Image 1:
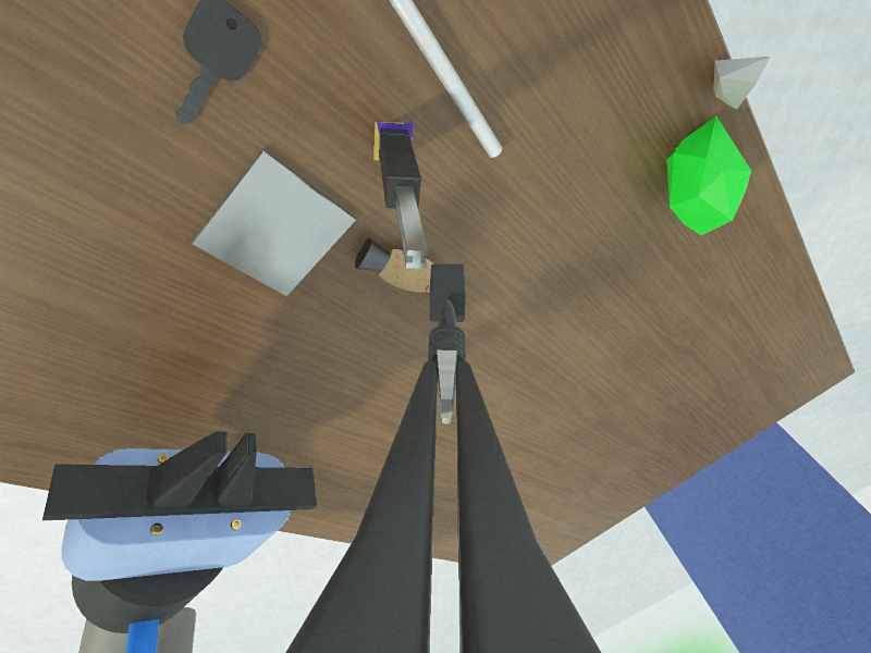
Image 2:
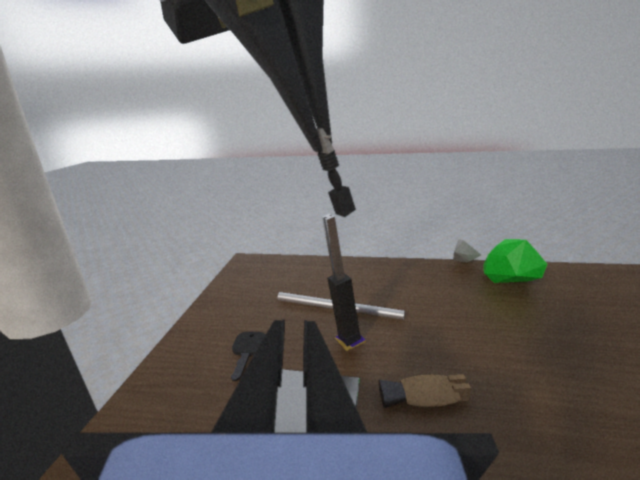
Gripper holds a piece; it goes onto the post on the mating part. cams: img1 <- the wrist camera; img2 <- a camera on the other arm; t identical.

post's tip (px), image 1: (416, 259)
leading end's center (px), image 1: (447, 277)
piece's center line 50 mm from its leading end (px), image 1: (446, 382)
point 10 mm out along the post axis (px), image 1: (420, 276)
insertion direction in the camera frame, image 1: [-0.13, -0.63, 0.76]
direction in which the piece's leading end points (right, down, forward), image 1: [0.04, -0.61, 0.79]
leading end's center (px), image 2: (345, 212)
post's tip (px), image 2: (328, 216)
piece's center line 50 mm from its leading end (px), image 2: (322, 143)
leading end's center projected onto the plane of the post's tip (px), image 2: (346, 213)
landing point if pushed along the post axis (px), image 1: (446, 275)

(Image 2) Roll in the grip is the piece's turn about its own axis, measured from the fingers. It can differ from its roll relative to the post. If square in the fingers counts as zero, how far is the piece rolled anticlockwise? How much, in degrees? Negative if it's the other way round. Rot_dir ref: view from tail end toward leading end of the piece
0

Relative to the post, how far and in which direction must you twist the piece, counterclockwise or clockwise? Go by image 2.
Twist it 7° clockwise.

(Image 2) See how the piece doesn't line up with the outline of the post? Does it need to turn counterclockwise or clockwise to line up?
clockwise

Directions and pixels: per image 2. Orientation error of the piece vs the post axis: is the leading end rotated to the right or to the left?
right

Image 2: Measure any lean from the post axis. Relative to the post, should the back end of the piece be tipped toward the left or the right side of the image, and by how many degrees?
Toward the right side, 9 degrees

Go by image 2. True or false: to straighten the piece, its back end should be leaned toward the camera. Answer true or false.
false

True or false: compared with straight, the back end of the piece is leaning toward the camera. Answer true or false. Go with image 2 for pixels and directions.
true

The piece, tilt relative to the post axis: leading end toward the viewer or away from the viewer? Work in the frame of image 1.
away

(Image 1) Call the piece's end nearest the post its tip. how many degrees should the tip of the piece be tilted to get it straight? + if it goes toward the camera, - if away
+4°
